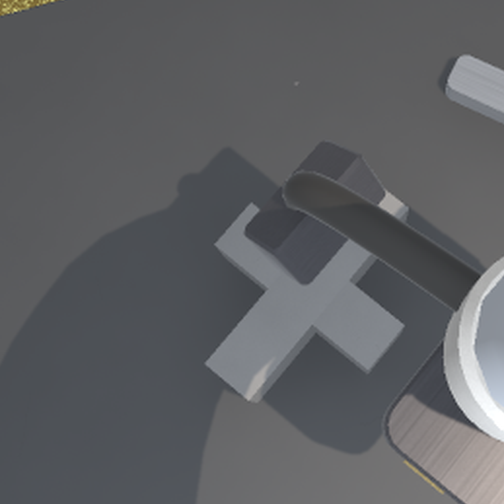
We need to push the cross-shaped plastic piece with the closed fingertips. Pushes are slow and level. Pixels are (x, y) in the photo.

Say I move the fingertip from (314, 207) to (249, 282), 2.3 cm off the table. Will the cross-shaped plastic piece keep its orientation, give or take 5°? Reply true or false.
false
